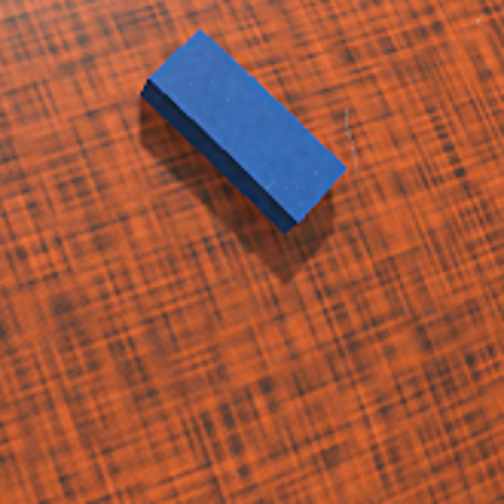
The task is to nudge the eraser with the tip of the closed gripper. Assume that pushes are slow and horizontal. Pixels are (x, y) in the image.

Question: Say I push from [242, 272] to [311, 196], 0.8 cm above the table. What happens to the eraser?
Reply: It slides, and turns counterclockwise by about 25° (seen from above).
